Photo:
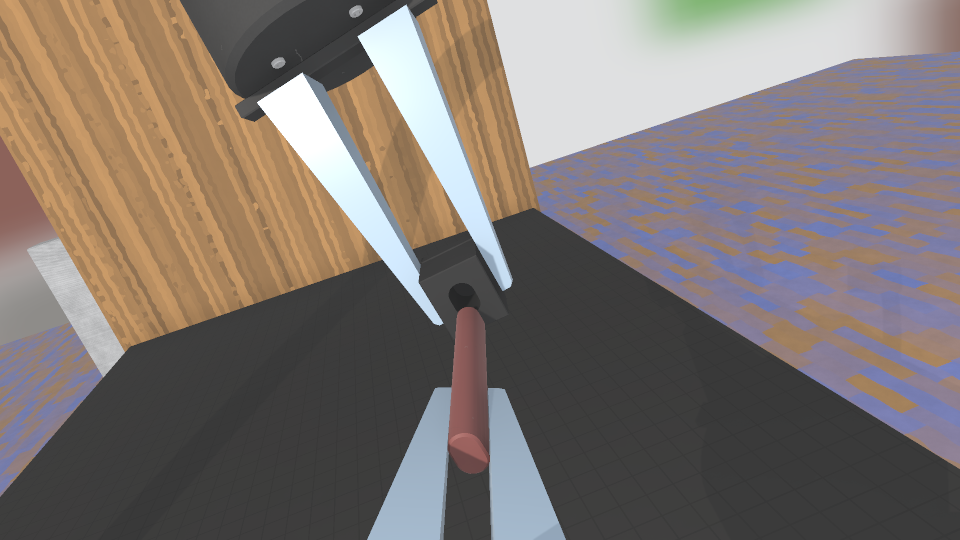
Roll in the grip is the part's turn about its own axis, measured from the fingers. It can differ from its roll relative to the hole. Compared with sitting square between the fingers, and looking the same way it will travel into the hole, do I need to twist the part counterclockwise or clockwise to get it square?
clockwise
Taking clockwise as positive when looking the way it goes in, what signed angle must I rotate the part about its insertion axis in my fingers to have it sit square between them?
29°
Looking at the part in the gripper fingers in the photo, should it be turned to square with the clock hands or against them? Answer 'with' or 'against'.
with
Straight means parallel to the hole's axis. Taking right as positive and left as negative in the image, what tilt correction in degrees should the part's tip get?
-2°
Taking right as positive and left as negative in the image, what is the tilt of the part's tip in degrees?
2°
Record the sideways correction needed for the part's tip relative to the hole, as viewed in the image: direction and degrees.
Left, 2°
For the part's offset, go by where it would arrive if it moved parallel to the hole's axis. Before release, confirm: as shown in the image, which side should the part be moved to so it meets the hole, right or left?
Left
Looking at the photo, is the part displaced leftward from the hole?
No
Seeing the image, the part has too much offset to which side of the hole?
The right
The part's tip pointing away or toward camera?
away
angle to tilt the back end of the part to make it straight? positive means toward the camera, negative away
-4°
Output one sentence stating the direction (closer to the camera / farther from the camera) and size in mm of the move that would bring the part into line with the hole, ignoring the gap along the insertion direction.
Move it 9.0 mm closer to the camera.
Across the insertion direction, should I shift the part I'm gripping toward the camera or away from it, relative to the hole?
I should shift it toward the camera.
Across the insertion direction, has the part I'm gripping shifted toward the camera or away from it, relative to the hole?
It has shifted away from the camera.
